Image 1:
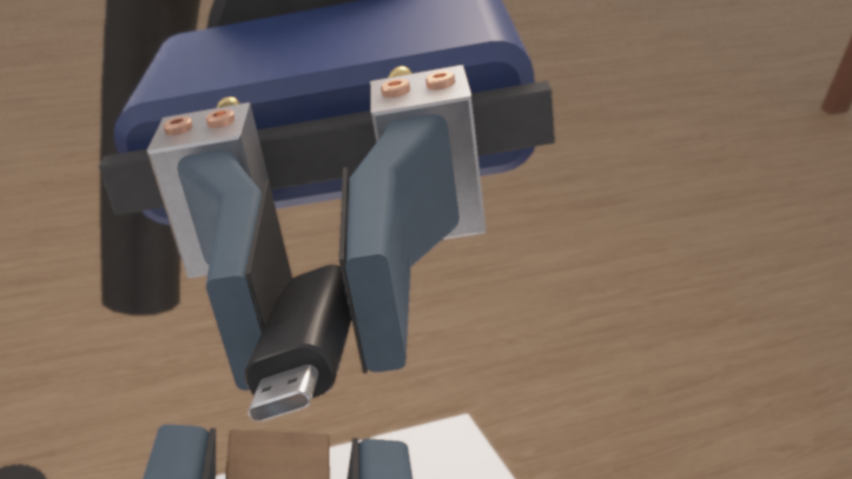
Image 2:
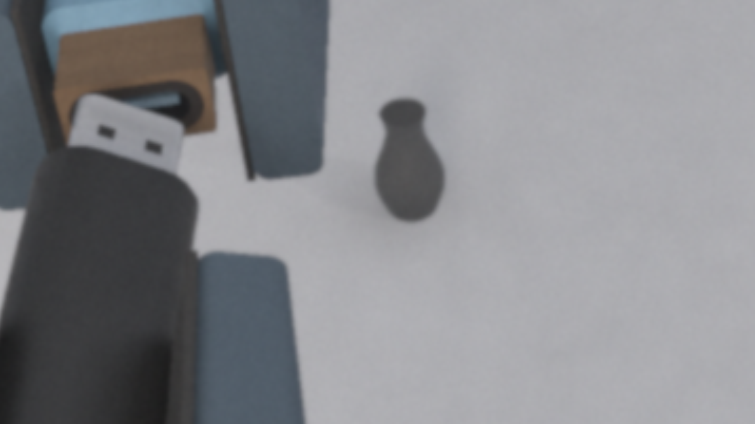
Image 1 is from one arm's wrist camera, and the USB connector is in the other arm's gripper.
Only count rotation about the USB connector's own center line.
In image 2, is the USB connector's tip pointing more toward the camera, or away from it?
away
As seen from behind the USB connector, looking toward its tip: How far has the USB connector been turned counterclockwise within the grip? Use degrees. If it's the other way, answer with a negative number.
-13.5
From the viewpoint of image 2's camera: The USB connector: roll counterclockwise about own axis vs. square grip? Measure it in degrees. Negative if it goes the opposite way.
-13.5
